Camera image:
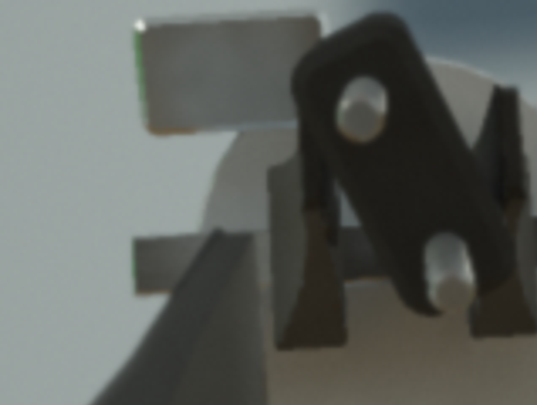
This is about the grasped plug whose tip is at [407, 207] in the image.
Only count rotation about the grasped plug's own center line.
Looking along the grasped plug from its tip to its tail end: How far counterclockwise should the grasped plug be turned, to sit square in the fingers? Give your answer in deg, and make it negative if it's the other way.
-24.4
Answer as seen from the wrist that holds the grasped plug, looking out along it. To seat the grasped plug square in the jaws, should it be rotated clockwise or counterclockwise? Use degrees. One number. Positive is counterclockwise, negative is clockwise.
+24.4
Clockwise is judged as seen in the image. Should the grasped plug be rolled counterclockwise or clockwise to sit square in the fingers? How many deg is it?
24.4 degrees clockwise
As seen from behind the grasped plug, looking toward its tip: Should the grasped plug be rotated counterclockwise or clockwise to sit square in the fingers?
counterclockwise
